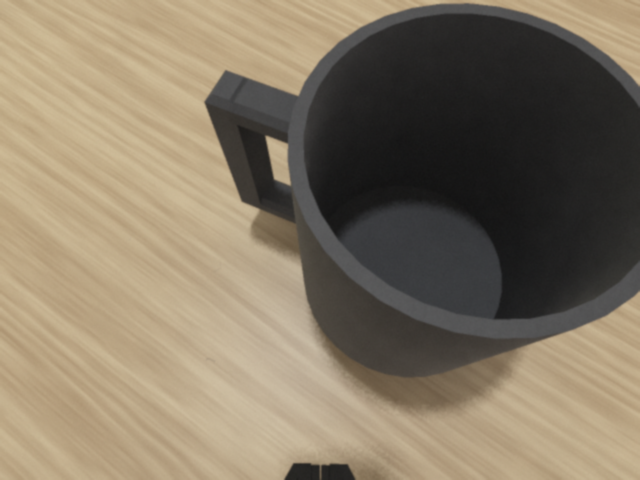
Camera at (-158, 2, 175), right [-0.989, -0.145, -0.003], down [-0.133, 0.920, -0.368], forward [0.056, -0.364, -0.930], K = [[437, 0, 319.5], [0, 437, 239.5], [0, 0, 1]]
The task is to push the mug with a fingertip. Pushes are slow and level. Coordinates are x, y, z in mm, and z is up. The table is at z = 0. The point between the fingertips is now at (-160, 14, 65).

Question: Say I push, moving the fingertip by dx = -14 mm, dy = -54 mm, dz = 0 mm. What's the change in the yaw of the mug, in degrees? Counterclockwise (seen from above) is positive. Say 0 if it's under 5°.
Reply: 0

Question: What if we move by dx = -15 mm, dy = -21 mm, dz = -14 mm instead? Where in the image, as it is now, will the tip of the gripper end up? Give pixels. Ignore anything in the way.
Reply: (387, 389)

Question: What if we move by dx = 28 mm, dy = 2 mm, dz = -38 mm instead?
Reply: (228, 448)

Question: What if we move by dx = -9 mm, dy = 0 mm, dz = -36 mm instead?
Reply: (351, 462)

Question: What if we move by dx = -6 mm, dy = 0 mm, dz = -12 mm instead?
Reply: (343, 470)
